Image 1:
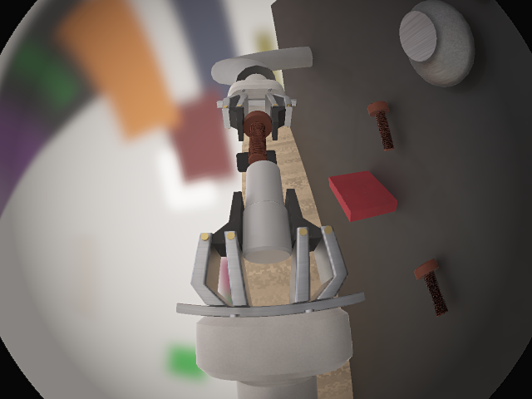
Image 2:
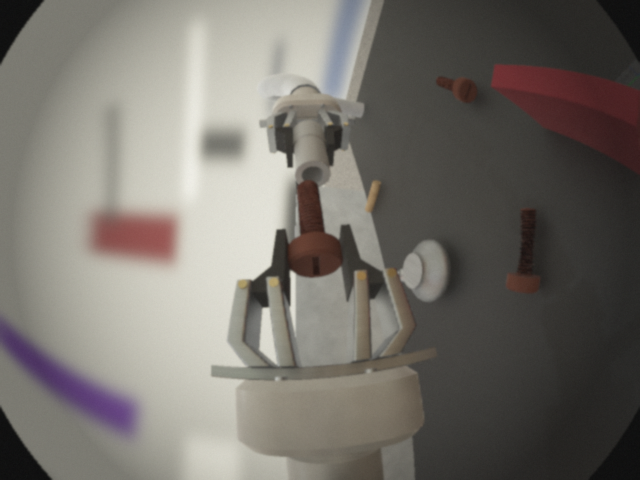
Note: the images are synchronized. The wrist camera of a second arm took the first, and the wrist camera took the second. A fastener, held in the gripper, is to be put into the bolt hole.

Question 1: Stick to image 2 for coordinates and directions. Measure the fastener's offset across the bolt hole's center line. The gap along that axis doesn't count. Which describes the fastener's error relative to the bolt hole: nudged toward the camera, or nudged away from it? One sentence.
It's nudged away from the camera.

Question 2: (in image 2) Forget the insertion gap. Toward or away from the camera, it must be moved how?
Toward the camera

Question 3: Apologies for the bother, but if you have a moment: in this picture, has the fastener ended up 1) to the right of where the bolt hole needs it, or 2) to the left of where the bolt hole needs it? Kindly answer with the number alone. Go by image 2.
2

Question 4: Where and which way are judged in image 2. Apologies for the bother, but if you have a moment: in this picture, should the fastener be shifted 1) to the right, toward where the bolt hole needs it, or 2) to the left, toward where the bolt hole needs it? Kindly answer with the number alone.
1

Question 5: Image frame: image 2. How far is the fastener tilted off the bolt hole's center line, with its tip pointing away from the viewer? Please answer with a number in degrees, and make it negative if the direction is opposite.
0

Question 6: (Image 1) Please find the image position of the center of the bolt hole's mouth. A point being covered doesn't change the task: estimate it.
(263, 172)

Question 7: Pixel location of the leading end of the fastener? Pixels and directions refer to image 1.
(257, 161)

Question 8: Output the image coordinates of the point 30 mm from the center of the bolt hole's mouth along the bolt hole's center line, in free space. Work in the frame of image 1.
(262, 149)

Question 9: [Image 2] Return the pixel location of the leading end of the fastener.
(307, 187)

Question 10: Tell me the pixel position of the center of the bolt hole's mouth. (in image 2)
(312, 175)

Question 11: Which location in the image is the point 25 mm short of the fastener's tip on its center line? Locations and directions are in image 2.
(310, 213)

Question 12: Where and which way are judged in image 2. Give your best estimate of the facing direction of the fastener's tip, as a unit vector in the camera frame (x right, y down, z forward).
[-0.11, -0.80, 0.60]

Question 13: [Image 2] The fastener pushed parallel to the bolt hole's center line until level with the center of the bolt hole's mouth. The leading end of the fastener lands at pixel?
(307, 179)

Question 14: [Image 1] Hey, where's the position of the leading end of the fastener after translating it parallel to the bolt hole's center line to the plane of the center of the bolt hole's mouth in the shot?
(257, 169)

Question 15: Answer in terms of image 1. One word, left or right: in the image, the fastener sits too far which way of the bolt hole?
left

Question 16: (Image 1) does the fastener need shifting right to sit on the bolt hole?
yes
